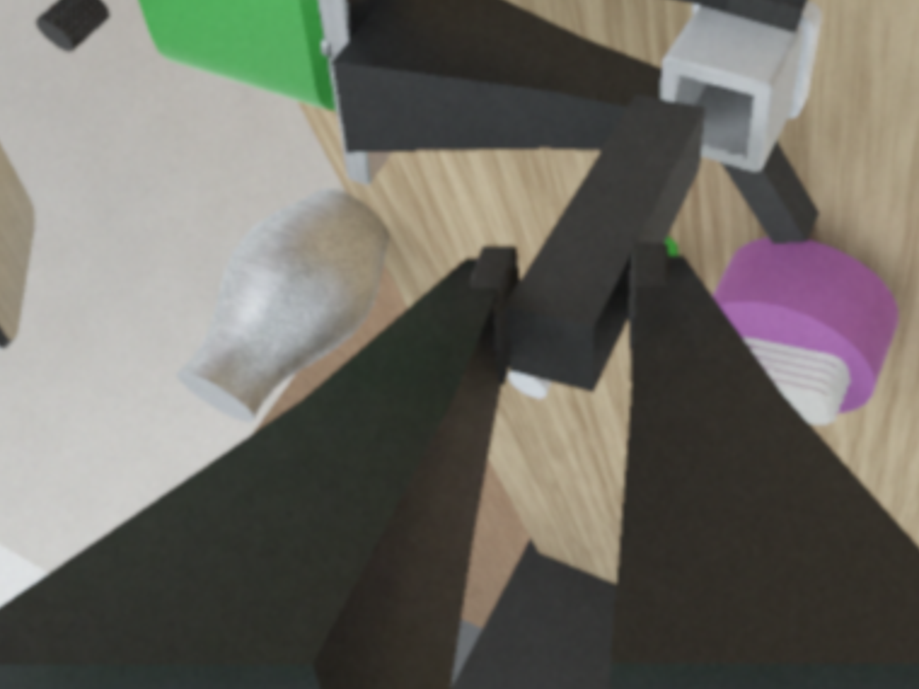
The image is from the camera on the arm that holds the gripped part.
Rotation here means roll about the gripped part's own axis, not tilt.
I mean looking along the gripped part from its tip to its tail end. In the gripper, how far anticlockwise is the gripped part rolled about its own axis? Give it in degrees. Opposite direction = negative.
+3
